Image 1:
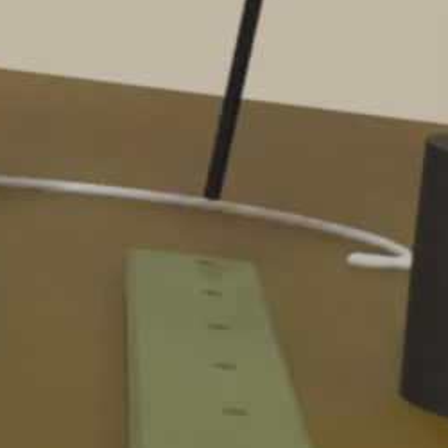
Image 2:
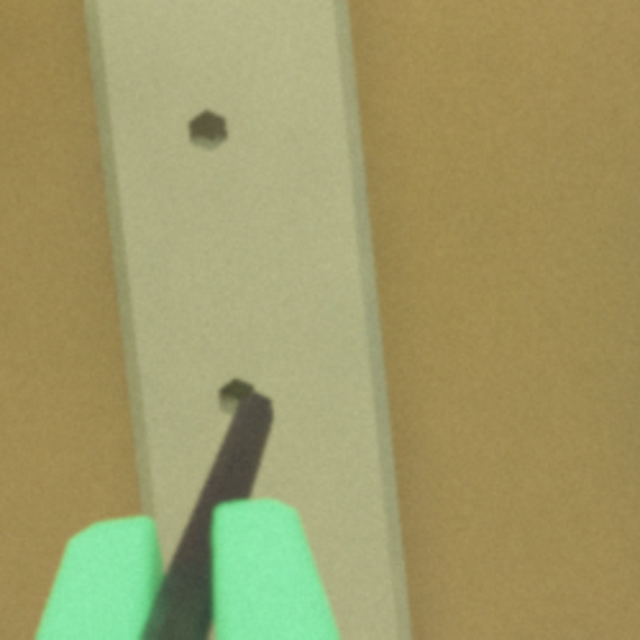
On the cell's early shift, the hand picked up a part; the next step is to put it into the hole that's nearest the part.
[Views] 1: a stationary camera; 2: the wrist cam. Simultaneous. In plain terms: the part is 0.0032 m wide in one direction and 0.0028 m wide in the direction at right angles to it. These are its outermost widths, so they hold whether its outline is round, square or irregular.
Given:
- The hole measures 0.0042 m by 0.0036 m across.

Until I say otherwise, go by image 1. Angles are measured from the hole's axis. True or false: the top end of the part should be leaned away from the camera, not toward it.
True
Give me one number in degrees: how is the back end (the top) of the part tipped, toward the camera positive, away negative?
+13.4°
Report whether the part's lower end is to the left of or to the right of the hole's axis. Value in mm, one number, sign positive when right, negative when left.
-2
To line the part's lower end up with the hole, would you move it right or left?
right
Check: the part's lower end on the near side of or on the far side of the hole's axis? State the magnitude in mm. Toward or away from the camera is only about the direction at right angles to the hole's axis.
near side, 7 mm
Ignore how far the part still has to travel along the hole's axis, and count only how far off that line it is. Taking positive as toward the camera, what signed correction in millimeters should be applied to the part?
-7 mm
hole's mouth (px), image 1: x=210, y=293
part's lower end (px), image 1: x=211, y=197
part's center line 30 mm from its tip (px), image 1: x=248, y=26
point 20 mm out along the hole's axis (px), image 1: x=226, y=178
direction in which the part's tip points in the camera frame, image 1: [-0.16, 0.82, 0.55]
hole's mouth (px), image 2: x=237, y=398
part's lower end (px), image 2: x=256, y=410
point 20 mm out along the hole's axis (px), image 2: x=232, y=508
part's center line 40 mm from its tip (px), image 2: x=194, y=580
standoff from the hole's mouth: 17 mm
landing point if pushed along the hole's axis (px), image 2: x=257, y=327
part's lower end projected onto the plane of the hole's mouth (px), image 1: x=197, y=299
